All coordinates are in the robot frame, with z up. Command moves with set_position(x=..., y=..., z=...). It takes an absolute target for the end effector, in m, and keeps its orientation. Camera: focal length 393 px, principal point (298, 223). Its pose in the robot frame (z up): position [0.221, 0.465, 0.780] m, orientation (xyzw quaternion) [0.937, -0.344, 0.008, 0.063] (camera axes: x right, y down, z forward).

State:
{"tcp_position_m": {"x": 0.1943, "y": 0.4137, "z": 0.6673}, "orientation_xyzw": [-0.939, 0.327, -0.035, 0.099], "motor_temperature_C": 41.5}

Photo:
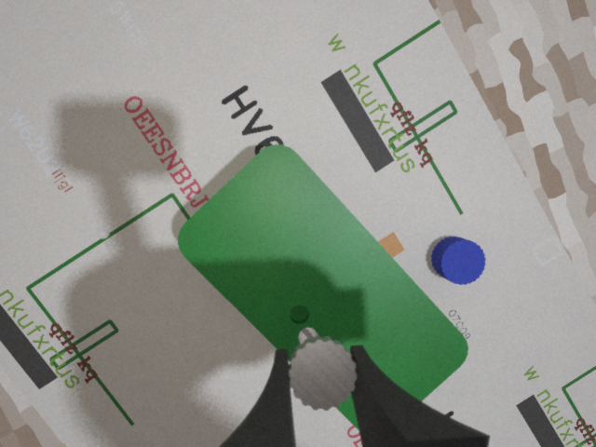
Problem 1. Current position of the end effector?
{"x": 0.1943, "y": 0.4137, "z": 0.6673}
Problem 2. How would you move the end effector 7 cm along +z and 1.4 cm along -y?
set_position(x=0.1943, y=0.3997, z=0.7373)
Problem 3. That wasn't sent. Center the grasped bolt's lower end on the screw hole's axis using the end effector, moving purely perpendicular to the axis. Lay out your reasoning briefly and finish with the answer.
Now at {"x": 0.1943, "y": 0.4137, "z": 0.6673}
Move by {"x": -0.0007, "y": 0.0024, "z": 0.0000}
x: 0.1943 - 0.0007 = 0.1936
y: 0.4137 + 0.0024 = 0.4161
z: 0.6673 + 0.0000 = 0.6673
=> set_position(x=0.1936, y=0.4161, z=0.6673)
